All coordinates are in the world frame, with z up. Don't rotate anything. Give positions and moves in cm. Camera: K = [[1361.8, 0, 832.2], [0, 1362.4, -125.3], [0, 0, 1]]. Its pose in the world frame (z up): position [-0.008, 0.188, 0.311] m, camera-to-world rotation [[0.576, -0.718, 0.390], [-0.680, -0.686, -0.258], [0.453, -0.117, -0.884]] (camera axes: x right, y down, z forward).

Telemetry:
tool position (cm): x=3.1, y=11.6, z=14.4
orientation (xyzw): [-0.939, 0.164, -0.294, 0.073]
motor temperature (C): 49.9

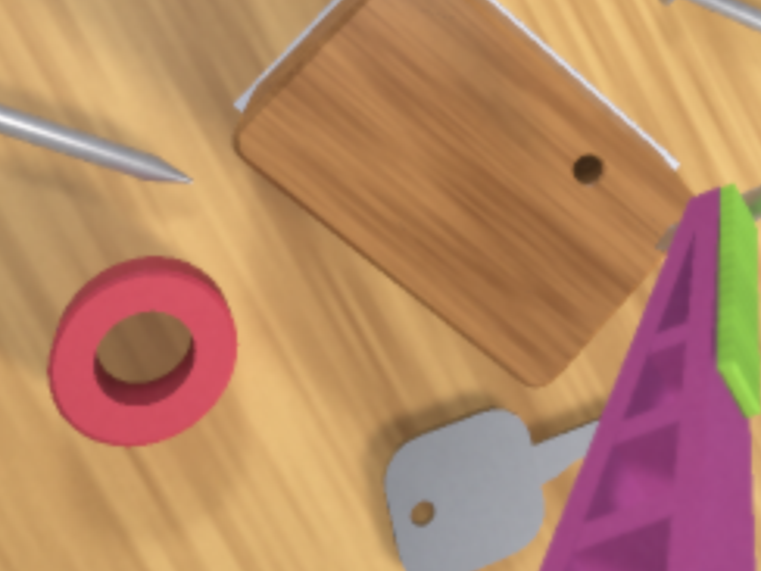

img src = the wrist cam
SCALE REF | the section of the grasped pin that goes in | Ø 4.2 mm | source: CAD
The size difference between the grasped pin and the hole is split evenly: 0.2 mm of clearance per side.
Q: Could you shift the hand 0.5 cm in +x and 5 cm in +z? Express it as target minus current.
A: x=0.5, y=0.0, z=5.0
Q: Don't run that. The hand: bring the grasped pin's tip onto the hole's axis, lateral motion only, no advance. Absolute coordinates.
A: x=3.2, y=12.8, z=14.4
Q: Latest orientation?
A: [-0.939, 0.164, -0.294, 0.073]
